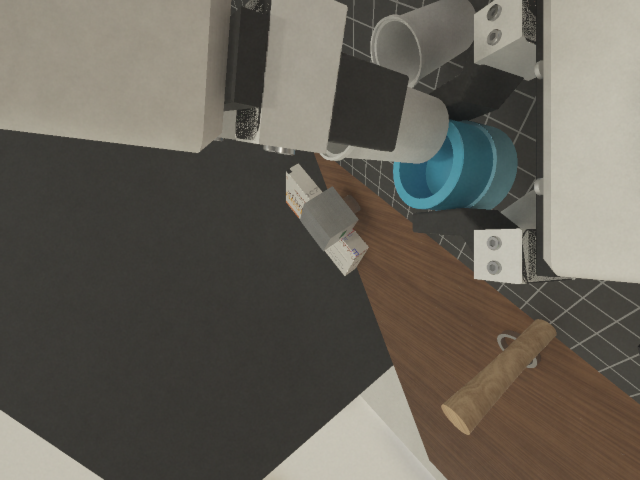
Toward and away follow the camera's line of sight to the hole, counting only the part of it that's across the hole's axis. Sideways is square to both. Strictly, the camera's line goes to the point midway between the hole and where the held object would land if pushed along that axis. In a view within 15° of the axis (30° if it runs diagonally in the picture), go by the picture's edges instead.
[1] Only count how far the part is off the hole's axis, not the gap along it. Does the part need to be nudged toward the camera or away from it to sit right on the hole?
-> Toward it
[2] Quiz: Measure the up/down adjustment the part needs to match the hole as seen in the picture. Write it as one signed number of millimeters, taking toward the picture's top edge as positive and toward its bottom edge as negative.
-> -13.0 mm
